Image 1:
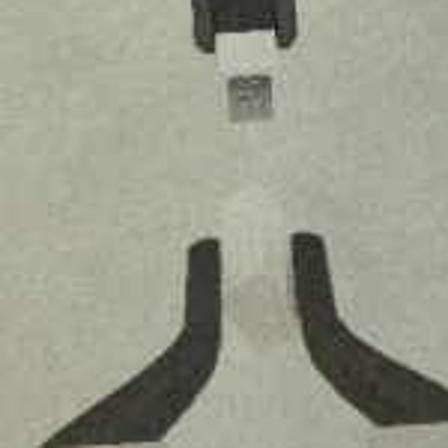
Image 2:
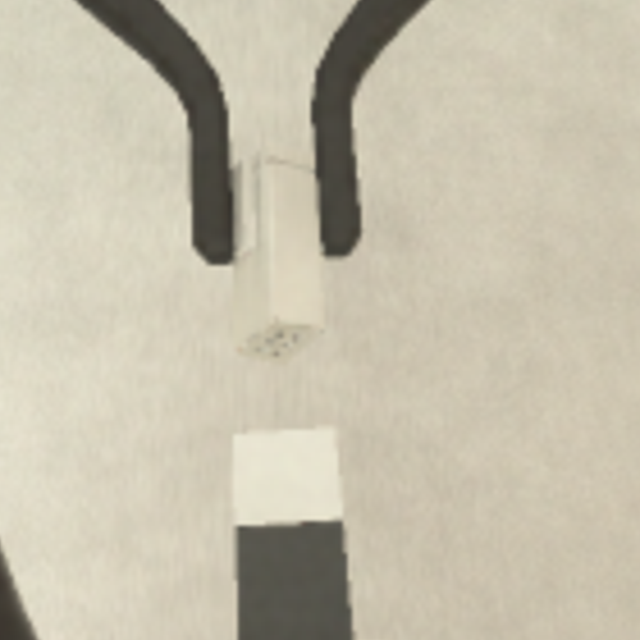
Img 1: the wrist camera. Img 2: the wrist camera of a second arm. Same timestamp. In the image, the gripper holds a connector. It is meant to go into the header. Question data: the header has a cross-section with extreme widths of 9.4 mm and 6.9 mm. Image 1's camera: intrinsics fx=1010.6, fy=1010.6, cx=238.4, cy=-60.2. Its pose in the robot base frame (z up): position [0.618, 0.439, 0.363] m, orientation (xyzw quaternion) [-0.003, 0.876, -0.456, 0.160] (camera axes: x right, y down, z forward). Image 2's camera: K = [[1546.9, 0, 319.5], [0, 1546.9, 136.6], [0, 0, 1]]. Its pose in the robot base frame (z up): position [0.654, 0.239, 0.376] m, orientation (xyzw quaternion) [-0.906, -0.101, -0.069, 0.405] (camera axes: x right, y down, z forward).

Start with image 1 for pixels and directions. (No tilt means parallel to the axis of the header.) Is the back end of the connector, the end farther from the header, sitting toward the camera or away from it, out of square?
Toward the camera

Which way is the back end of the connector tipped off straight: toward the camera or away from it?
The back end is tipped toward the camera.

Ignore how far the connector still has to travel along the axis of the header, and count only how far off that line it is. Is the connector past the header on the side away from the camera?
Yes

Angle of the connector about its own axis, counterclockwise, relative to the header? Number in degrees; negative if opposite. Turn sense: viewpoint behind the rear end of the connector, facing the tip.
31

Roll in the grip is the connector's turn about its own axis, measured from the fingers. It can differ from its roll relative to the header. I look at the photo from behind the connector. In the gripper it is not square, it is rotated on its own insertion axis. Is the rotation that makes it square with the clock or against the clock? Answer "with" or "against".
with

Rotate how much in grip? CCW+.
-31°

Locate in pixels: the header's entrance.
(250, 98)

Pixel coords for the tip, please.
(257, 212)

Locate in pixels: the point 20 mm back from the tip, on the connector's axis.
(260, 307)

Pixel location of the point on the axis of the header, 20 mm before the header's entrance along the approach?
(256, 192)

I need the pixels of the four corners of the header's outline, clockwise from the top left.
(226, 77), (270, 74), (273, 120), (229, 123)

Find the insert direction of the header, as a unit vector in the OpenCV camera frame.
[-0.04, -0.52, 0.85]

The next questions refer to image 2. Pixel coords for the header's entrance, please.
(285, 467)

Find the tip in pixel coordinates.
(279, 343)

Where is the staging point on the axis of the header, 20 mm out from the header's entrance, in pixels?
(275, 301)

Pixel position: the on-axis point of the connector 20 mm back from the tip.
(273, 182)

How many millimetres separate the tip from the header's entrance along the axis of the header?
18.6 mm

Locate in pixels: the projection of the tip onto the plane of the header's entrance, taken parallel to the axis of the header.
(288, 498)

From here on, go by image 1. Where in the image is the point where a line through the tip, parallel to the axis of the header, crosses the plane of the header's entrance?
(251, 124)

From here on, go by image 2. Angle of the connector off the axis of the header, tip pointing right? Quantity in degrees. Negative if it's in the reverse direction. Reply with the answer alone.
-1

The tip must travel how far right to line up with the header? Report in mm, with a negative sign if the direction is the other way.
-0.1
